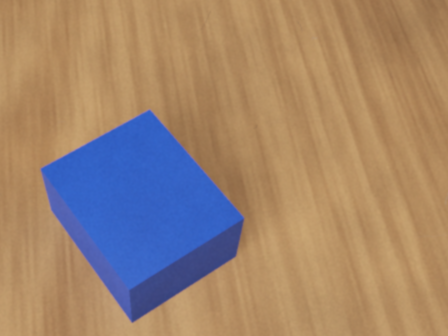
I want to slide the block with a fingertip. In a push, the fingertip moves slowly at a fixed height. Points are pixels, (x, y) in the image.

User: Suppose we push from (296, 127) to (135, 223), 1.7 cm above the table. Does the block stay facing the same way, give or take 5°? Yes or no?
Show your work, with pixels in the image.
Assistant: In the image, it goes mostly left.
The center of mass is at (141, 213). Projected to the push's height, it's at (140, 206).
The push's line passes below the center of mass.
Pushing left, below the center of mass, turns it clockwise.
Answer: No
